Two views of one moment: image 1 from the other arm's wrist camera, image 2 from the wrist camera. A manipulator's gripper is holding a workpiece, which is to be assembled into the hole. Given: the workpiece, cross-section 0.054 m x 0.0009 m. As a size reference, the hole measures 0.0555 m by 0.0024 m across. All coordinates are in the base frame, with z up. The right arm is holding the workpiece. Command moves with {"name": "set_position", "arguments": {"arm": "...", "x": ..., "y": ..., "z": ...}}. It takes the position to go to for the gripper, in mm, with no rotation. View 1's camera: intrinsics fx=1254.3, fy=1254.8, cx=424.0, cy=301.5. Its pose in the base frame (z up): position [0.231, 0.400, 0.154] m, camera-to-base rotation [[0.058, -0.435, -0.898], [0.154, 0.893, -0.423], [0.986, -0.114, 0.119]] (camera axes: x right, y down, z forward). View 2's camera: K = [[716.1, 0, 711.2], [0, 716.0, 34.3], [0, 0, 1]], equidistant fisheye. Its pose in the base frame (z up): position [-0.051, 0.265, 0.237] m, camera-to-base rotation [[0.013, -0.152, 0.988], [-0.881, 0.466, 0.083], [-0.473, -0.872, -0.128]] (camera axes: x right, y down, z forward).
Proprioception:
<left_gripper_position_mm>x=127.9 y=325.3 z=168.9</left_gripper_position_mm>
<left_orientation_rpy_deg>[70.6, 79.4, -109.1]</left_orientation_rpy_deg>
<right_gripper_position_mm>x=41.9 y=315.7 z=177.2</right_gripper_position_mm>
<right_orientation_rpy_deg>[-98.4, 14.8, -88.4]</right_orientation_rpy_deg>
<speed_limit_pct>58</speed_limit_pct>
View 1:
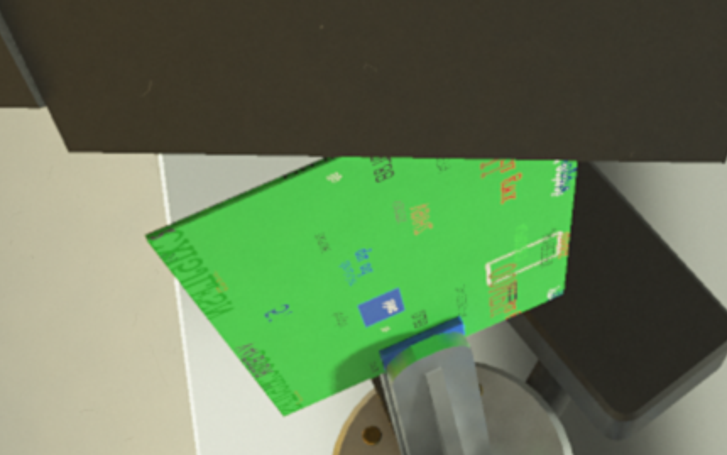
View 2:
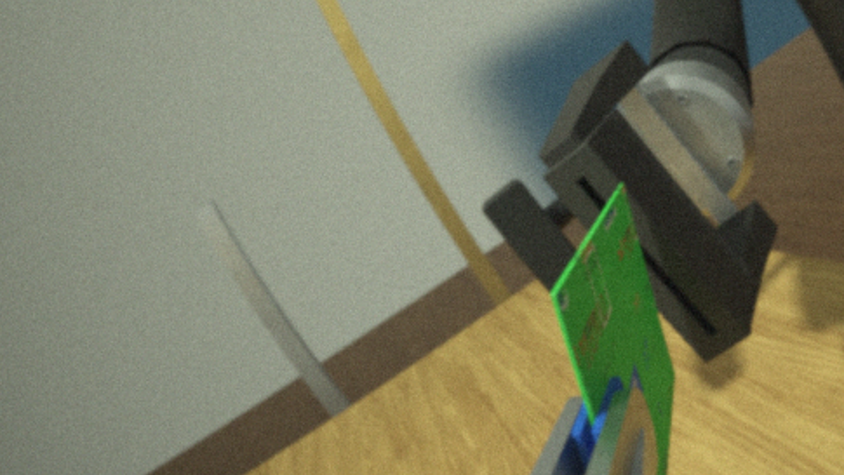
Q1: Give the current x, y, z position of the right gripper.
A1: x=41.9 y=315.7 z=177.2

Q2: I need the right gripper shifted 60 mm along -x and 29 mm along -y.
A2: {"name": "set_position", "arguments": {"arm": "right", "x": -18.1, "y": 286.7, "z": 177.2}}

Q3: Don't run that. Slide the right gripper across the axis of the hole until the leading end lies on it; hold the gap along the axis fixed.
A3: {"name": "set_position", "arguments": {"arm": "right", "x": 42.1, "y": 314.5, "z": 180.8}}
